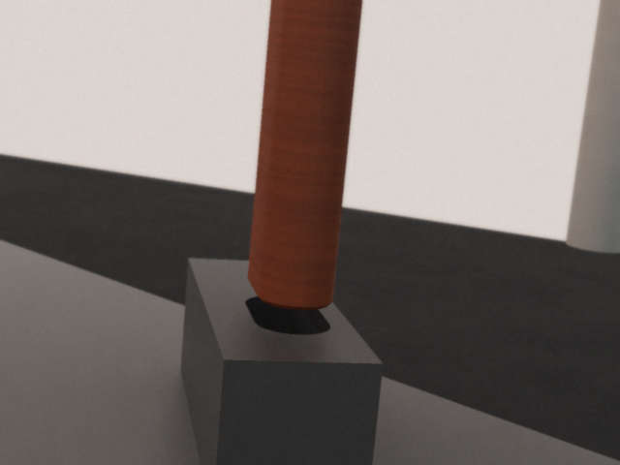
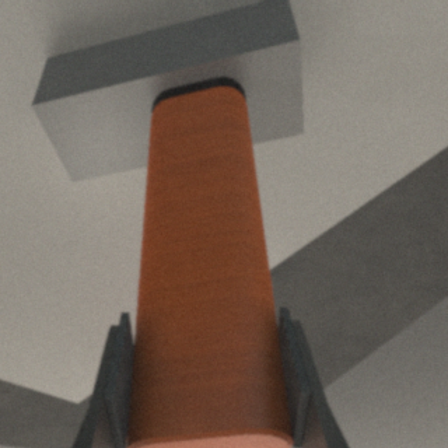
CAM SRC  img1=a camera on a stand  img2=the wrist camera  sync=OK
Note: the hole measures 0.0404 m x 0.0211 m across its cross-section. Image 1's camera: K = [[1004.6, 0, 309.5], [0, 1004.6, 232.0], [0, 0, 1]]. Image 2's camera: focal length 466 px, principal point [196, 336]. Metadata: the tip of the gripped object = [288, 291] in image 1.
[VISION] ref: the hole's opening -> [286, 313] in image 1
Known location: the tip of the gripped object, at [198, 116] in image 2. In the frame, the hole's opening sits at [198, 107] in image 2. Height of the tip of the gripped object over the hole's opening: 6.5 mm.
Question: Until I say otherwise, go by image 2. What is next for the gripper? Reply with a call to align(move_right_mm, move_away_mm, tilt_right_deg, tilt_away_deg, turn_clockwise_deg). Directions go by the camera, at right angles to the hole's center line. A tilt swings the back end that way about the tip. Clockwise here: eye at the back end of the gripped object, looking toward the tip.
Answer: align(0.0, 0.0, 0, 0, 0)

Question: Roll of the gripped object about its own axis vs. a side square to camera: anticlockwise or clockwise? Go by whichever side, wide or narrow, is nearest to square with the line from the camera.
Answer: Anticlockwise

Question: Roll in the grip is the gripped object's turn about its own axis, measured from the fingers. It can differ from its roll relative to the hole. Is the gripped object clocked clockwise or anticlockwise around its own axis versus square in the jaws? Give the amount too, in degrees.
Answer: Anticlockwise, 11.0°

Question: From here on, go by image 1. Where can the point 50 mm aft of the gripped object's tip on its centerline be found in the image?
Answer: [304, 114]

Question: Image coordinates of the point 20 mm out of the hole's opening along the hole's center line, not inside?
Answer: [292, 245]

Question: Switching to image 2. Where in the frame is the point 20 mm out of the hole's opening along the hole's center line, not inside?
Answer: [199, 135]

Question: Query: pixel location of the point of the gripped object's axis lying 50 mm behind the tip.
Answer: [201, 195]

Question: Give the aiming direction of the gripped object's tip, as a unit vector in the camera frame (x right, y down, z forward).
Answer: [-0.01, -0.82, 0.57]

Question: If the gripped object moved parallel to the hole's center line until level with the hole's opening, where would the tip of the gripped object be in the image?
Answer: [198, 107]

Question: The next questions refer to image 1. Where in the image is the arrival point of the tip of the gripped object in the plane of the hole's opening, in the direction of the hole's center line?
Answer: [286, 313]
